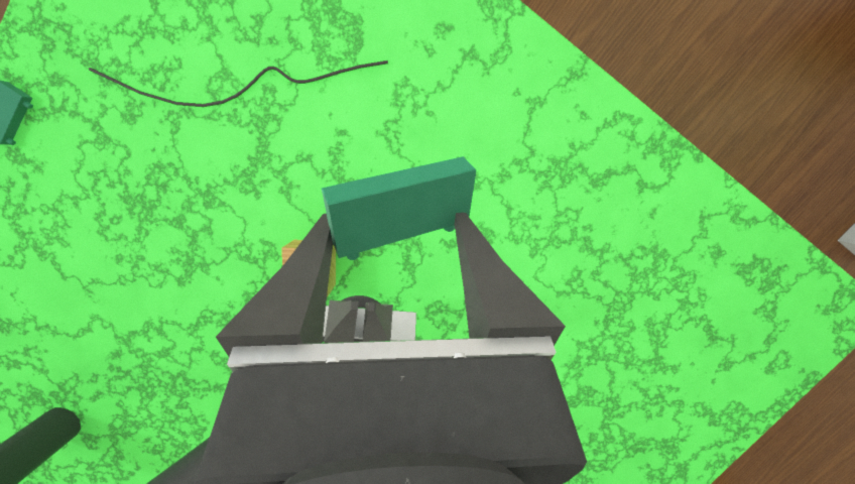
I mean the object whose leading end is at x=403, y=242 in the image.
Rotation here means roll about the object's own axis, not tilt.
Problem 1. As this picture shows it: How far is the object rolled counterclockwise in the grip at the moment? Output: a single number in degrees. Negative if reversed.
21
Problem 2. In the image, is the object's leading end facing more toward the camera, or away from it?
away
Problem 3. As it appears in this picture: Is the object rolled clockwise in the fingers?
no
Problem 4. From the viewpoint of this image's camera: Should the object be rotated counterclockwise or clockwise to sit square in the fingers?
clockwise
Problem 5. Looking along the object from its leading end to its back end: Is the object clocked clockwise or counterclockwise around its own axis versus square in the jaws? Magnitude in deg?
21° clockwise
